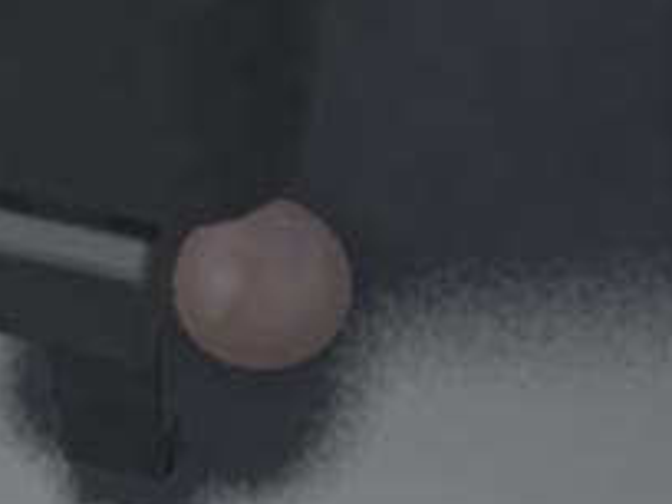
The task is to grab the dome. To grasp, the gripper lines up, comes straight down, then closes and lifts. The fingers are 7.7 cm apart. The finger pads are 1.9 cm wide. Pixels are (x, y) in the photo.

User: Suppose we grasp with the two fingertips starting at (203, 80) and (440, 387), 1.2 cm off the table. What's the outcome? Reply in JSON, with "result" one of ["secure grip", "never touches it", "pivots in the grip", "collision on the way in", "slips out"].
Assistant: {"result": "slips out"}
